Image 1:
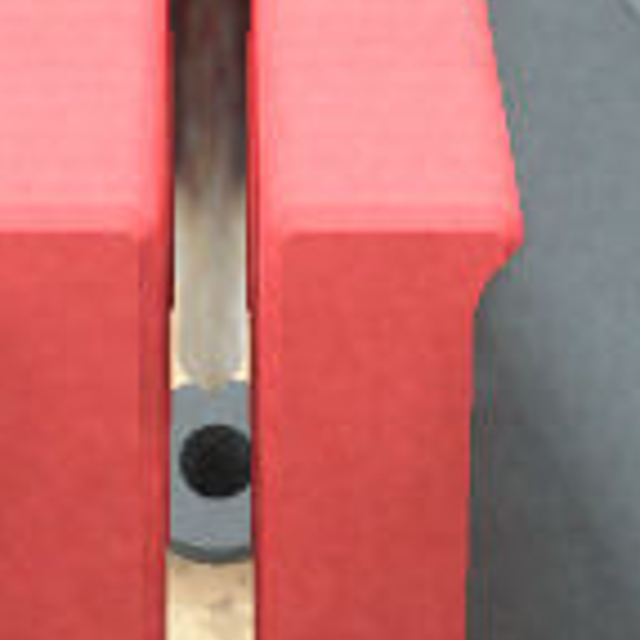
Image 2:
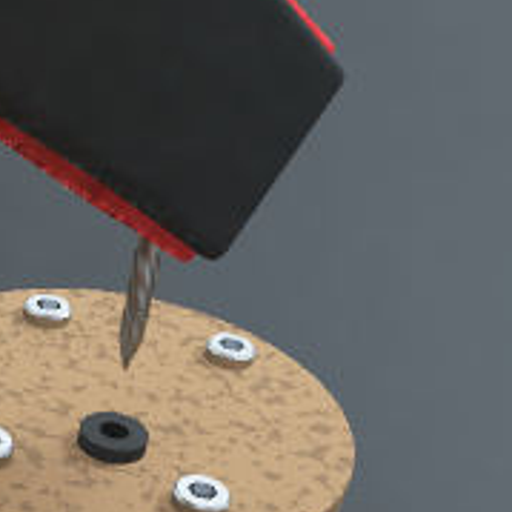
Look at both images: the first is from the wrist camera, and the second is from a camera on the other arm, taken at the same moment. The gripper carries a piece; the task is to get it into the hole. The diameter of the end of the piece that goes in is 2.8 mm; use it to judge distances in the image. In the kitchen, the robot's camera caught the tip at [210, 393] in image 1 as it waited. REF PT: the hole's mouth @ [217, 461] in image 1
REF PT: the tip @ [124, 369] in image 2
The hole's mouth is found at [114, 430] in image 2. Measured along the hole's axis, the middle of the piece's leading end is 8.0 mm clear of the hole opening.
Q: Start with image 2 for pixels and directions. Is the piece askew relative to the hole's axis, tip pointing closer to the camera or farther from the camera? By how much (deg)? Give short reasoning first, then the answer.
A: Tip at [124, 369]
10 mm back along its center line: [140, 289]
If it were straight, that would be at [141, 289]
The difference has a component of 0.2 px closer to the camera
At about 4.26 px/mm, that's 0.2 / 4.26 = 0.0 mm
Its rear end leans asin(0.0 / 10) = 0° that way
Answer: 0°
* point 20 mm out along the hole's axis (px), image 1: [218, 271]
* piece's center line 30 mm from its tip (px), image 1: [210, 64]
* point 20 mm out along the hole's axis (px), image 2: [147, 273]
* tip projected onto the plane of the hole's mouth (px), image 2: [111, 429]
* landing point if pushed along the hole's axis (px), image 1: [210, 463]
